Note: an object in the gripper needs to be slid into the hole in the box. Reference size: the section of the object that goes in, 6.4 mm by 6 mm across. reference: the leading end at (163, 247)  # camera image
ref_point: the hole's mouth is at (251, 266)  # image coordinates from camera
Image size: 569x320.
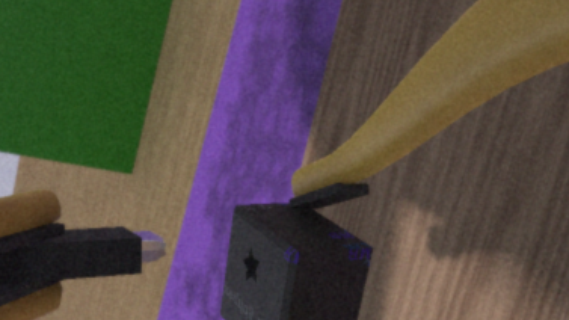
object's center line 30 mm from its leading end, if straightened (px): (6, 256)
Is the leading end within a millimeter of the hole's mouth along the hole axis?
no
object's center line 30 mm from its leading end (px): (6, 257)
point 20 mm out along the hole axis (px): (152, 272)
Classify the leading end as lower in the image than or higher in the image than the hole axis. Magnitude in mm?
higher, 4.7 mm
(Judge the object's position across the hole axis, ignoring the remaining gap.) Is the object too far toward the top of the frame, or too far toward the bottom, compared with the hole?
Too far toward the top
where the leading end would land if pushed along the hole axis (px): (236, 243)
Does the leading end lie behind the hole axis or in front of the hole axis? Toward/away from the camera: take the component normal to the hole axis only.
behind
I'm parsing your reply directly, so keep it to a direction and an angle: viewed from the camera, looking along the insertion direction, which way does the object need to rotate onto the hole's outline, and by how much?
clockwise 9.6°
